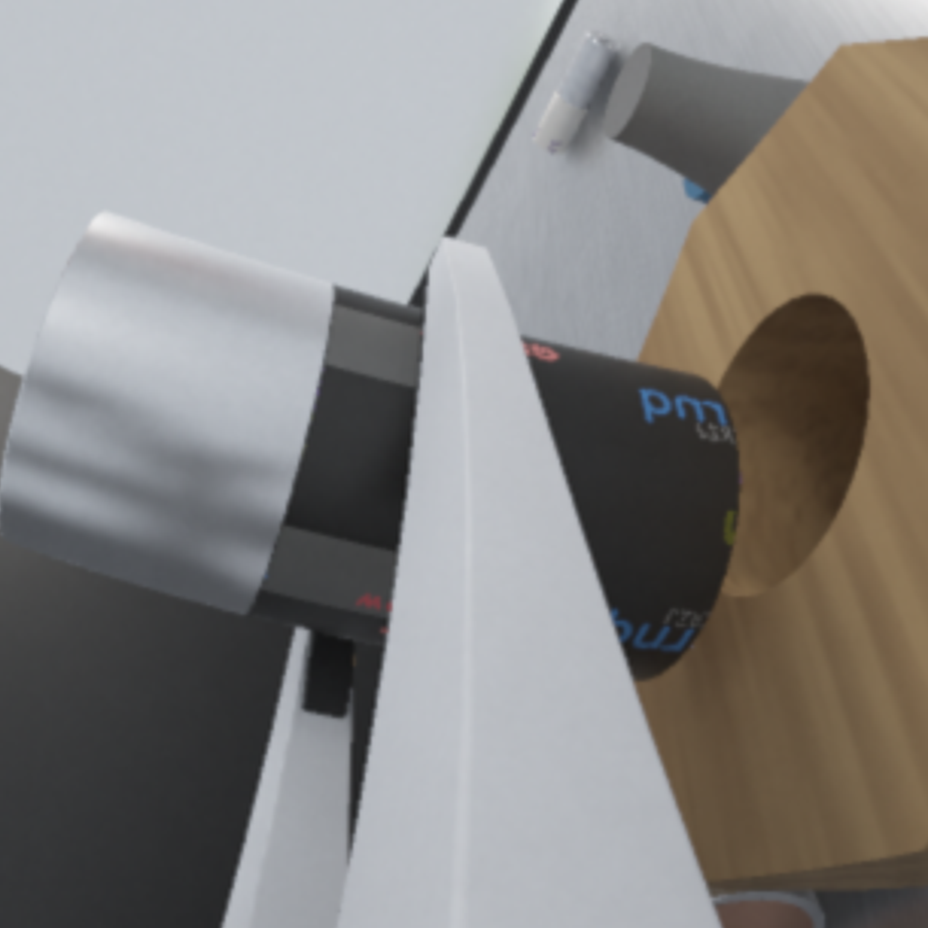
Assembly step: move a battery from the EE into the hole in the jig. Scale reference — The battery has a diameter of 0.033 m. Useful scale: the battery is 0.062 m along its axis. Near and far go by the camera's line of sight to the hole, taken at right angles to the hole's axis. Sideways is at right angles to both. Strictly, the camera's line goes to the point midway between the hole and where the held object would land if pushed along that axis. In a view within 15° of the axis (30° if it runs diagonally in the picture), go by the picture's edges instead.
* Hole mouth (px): (769, 443)
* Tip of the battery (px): (658, 526)
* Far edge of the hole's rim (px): (699, 432)
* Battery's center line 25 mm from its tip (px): (422, 482)
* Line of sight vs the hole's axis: 60 degrees
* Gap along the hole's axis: 10 mm
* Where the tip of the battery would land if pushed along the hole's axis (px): (740, 545)
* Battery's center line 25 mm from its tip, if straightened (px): (428, 462)
